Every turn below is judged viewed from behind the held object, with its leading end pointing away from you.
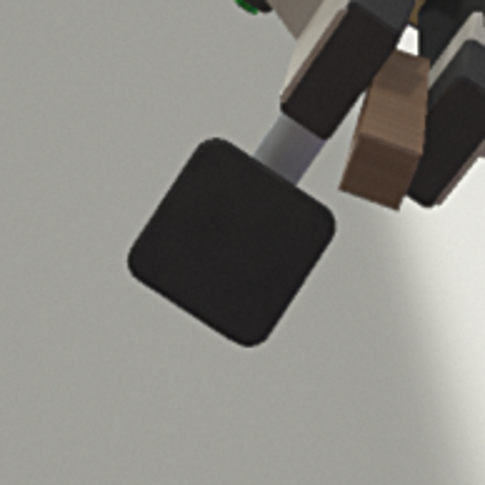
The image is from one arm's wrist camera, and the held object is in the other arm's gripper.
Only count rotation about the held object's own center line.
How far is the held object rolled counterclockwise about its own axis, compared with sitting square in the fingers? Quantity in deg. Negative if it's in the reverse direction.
-14
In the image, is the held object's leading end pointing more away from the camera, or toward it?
Toward
